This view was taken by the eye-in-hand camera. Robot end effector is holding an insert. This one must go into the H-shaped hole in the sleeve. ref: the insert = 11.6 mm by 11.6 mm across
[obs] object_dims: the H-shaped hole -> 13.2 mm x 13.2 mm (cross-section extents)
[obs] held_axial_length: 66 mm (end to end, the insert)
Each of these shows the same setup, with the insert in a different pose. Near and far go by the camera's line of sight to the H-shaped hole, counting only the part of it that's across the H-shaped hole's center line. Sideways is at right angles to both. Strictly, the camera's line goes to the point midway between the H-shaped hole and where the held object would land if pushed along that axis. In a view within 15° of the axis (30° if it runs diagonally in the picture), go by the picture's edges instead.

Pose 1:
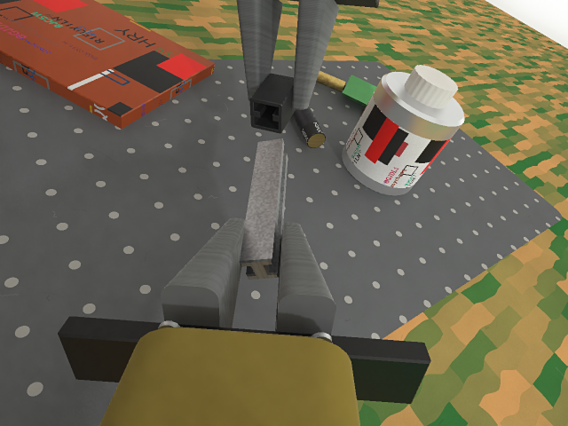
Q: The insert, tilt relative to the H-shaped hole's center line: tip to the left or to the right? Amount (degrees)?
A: left, 14°
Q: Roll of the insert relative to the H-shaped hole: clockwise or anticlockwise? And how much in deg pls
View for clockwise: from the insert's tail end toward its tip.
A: anticlockwise, 13°

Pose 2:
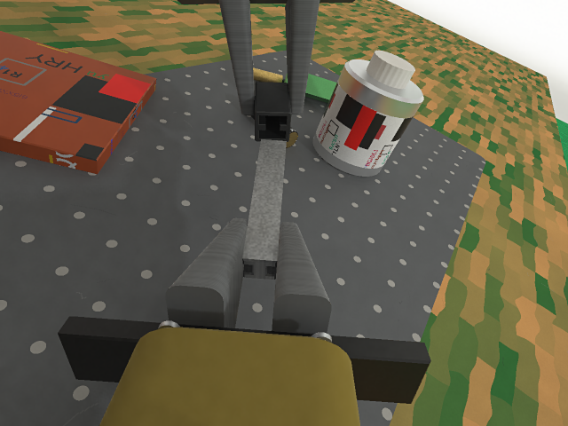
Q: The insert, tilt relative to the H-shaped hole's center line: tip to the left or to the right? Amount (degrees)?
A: right, 6°
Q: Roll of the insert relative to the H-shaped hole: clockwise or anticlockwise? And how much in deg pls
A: 0°

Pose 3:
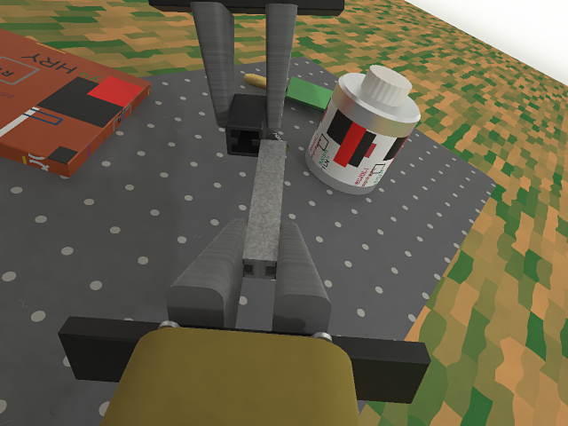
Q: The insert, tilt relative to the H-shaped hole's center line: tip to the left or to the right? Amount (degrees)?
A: 0°
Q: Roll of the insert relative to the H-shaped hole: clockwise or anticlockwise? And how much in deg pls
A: 0°

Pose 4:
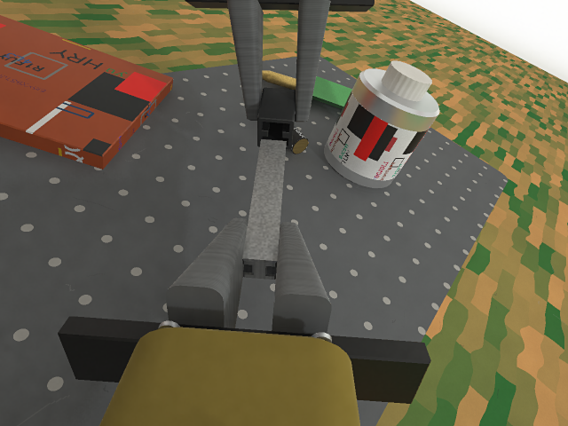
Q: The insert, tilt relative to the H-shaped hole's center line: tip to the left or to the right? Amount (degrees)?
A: 0°
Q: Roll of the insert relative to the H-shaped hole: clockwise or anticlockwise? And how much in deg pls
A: 0°

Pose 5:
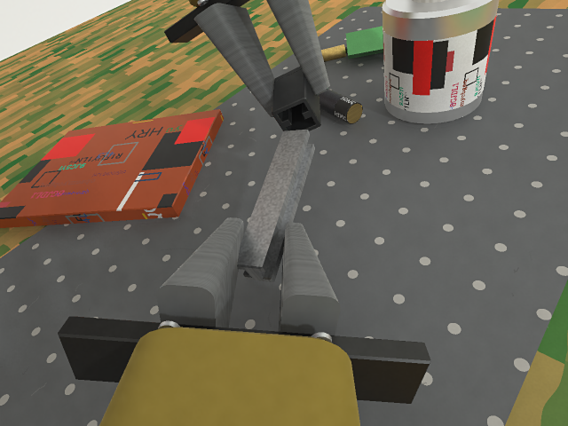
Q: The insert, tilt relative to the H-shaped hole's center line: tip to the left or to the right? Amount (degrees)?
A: right, 14°
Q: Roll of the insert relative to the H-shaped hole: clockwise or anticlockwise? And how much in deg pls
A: clockwise, 9°

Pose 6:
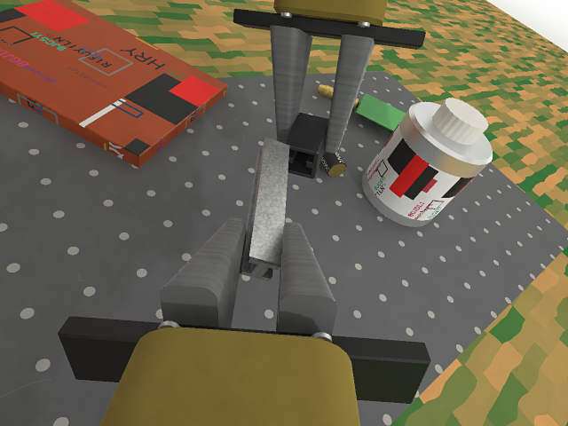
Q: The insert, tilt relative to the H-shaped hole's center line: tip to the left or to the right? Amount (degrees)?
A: left, 13°
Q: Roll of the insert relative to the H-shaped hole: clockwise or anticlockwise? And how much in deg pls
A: clockwise, 20°

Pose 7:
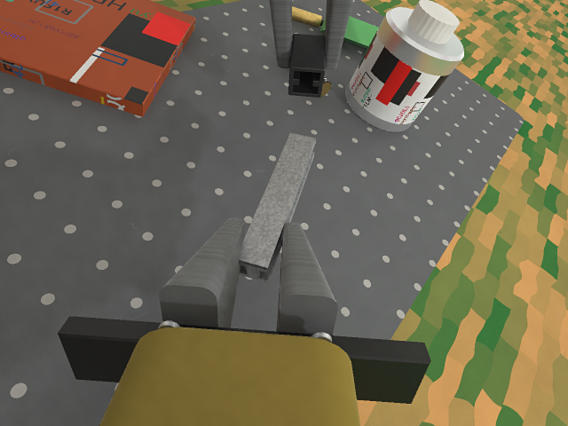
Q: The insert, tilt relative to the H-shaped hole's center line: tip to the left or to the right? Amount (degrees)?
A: right, 14°
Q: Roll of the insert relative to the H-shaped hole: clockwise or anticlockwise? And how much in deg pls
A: anticlockwise, 3°

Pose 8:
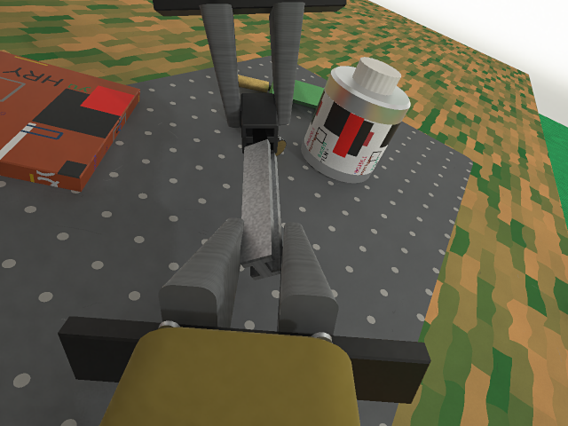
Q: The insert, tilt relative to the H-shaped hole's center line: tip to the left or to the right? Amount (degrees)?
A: right, 2°
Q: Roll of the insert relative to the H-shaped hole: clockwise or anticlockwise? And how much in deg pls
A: anticlockwise, 24°
